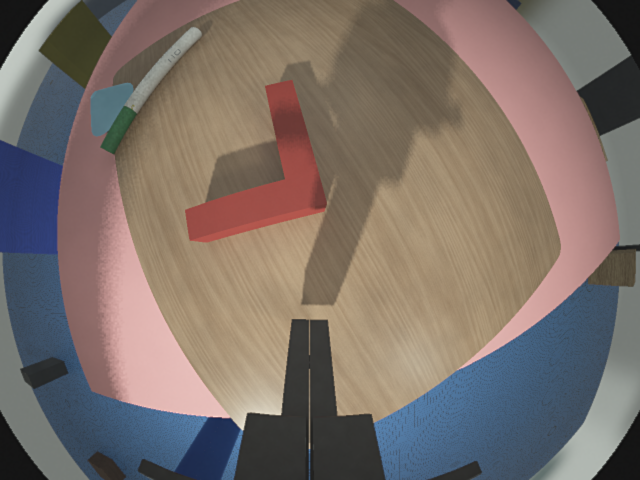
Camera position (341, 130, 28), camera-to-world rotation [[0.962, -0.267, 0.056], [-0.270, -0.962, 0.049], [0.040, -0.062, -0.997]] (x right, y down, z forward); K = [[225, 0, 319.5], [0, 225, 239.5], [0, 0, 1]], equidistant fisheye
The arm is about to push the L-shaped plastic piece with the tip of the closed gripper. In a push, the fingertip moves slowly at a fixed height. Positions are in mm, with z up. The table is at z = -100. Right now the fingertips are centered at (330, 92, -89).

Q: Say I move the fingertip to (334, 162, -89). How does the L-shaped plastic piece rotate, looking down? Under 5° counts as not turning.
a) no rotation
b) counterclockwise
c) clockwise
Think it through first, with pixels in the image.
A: The push goes from (309, 327) to (281, 199).
In the image, it goes mostly up.
The center of mass is at (271, 171).
The push's line passes through the center of mass.
Pushing up, through the center of mass, slides it with almost no turn.
Answer: a

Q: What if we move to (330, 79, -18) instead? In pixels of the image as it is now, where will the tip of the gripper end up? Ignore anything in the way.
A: (323, 443)

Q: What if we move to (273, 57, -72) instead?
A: (230, 410)

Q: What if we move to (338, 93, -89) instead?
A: (324, 321)

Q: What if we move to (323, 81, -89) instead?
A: (304, 348)

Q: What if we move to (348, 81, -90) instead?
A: (347, 334)
